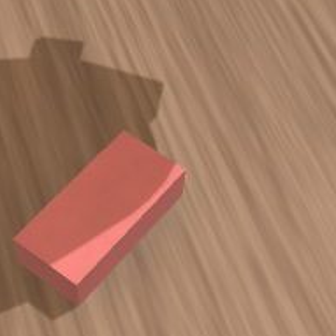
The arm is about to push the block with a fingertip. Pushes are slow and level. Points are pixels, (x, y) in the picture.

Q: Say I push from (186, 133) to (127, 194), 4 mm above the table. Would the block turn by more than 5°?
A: No.
